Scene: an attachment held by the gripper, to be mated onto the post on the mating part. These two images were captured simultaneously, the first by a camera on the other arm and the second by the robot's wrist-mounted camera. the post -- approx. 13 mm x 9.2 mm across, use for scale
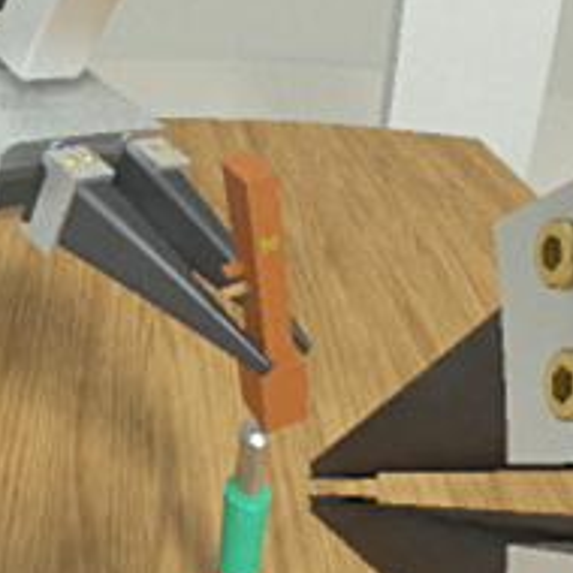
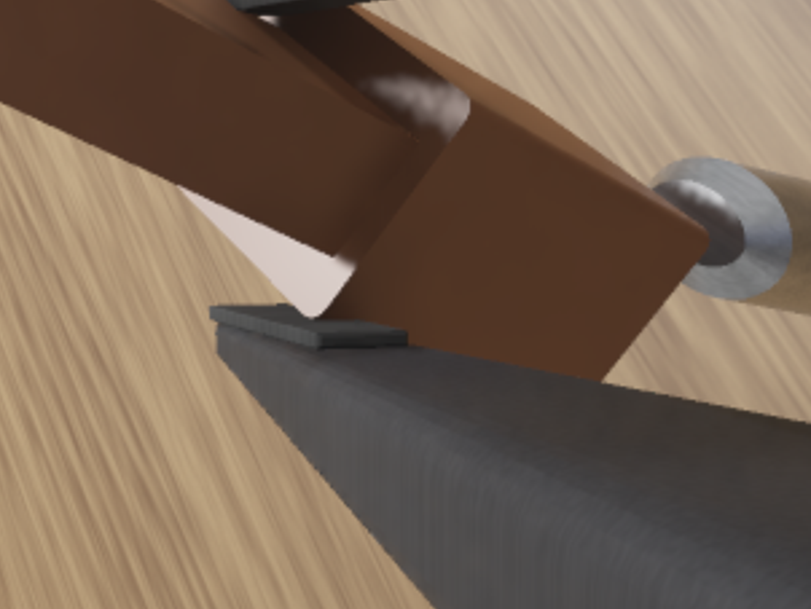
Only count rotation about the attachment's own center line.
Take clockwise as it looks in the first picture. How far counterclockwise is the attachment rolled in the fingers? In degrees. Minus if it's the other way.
-30

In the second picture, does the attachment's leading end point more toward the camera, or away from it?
away

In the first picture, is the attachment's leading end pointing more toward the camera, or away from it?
away

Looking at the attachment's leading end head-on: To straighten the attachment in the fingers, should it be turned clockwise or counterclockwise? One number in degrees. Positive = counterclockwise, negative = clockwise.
-30

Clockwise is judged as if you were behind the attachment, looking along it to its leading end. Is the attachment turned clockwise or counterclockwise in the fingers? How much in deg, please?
clockwise, 30 degrees

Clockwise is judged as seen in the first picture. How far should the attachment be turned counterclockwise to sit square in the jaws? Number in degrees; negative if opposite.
30
